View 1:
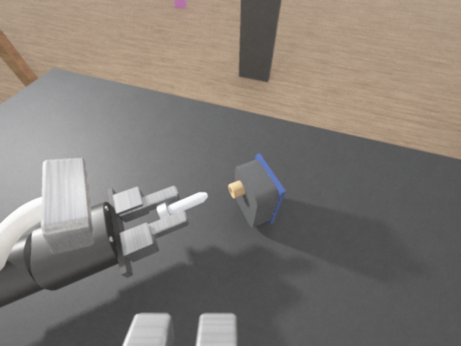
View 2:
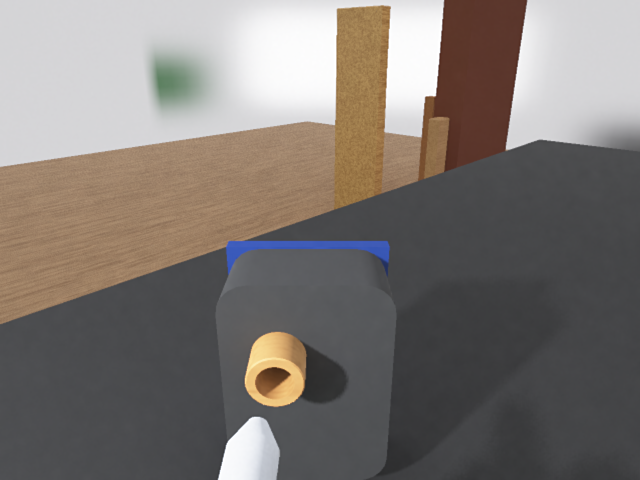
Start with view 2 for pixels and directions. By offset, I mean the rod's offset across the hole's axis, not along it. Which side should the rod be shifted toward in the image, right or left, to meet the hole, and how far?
Right, 2.7 mm

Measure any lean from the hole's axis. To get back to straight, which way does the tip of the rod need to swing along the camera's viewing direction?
Away from the camera

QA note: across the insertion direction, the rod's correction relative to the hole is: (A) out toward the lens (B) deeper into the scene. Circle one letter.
B

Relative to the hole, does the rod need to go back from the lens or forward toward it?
Back from the lens, 12.3 mm.
